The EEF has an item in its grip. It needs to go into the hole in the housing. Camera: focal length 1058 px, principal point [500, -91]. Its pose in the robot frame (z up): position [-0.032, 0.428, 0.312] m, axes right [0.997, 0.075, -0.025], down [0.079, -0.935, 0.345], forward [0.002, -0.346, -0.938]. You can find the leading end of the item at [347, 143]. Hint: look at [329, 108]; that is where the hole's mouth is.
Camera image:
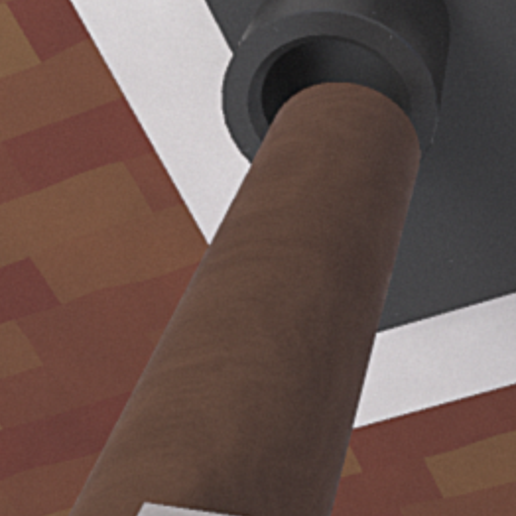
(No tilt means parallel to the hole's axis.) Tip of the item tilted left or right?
Right
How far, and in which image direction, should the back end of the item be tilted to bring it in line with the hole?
3° to the right
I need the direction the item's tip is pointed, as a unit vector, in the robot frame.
[0.04, -0.01, -1.00]
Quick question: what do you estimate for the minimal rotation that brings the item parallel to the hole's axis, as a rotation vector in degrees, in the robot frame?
[1, 3, 0]
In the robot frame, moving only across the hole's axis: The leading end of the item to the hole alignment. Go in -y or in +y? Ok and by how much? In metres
-y, 0.0011 m
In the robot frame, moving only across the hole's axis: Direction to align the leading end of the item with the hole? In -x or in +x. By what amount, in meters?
-x, 0.0053 m
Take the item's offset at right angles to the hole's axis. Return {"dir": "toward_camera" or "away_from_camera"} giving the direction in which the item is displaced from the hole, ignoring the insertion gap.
{"dir": "toward_camera"}
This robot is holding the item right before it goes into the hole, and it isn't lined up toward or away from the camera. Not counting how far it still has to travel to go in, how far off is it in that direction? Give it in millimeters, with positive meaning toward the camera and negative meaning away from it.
+2.3 mm
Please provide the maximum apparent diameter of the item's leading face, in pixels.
127 px
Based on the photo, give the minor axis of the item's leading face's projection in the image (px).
108 px
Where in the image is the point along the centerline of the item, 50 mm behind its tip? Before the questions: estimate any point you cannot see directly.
[265, 358]
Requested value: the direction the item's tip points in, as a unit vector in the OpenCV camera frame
[0.07, -0.33, 0.94]
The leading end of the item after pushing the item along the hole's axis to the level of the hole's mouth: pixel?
[358, 105]
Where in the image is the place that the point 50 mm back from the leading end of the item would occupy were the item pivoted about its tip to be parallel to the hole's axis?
[283, 363]
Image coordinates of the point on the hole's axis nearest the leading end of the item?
[316, 146]
